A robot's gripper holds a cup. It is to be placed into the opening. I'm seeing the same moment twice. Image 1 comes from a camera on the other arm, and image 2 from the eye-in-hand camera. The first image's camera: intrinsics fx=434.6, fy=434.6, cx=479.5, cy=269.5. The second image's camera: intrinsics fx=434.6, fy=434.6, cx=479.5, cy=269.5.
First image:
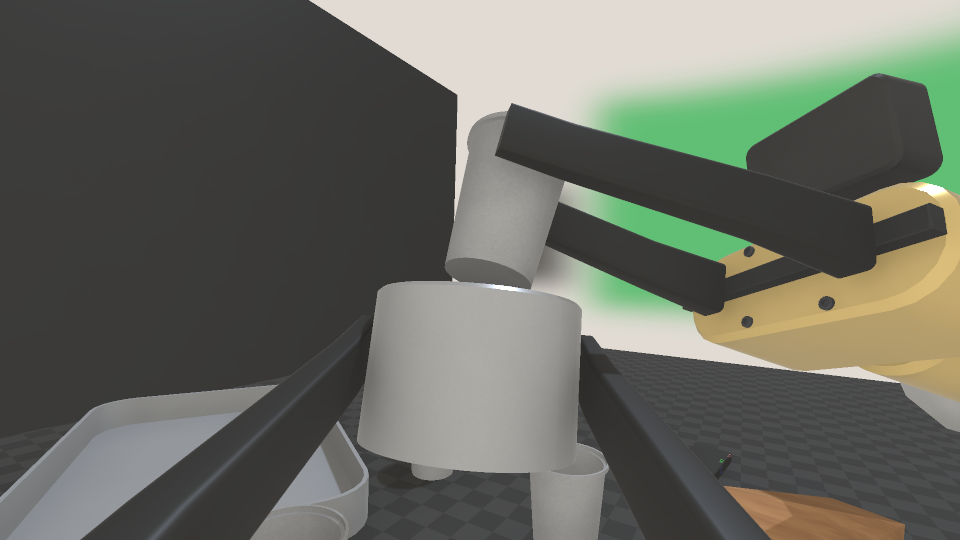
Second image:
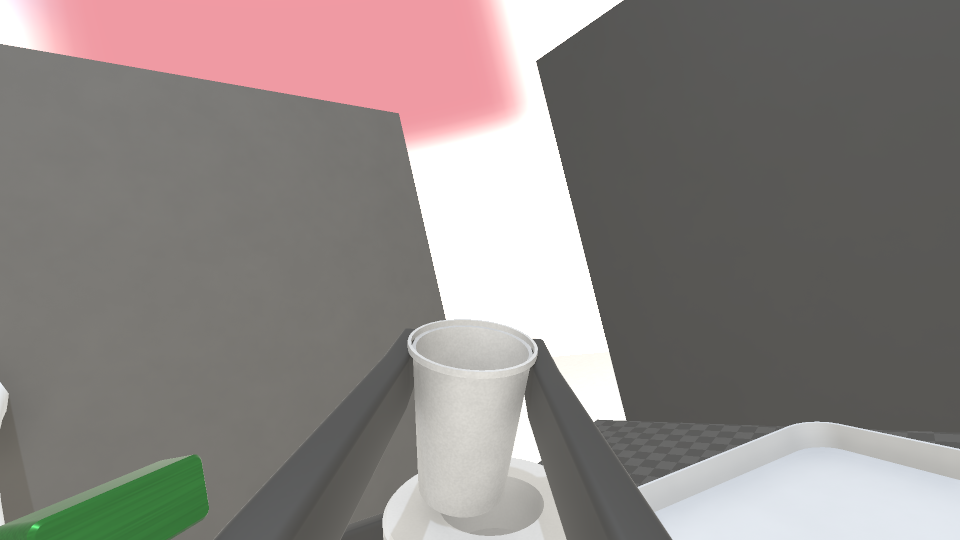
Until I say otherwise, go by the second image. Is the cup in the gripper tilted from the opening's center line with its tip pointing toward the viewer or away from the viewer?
Away
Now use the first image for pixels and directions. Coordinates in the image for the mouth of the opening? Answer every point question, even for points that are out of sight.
(479,301)
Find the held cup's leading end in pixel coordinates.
(487,277)
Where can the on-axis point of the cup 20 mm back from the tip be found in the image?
(501,224)
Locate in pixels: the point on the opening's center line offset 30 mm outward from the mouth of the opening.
(486,218)
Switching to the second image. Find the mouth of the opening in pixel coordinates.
(491,501)
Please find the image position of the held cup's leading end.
(461,483)
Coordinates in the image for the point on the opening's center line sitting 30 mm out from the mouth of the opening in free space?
(488,414)
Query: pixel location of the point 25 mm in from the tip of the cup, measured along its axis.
(467,417)
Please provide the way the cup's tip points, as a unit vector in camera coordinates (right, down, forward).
[-0.08, 0.97, 0.23]
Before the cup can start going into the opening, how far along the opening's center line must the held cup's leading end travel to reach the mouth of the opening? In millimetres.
6.6 mm
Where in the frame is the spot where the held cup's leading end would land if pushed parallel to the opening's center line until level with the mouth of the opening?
(462,502)
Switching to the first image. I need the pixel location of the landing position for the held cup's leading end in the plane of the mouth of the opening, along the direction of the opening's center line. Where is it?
(485,297)
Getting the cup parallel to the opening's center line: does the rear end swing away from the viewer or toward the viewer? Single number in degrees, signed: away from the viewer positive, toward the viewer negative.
-9
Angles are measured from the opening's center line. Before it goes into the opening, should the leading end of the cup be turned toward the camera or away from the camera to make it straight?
away
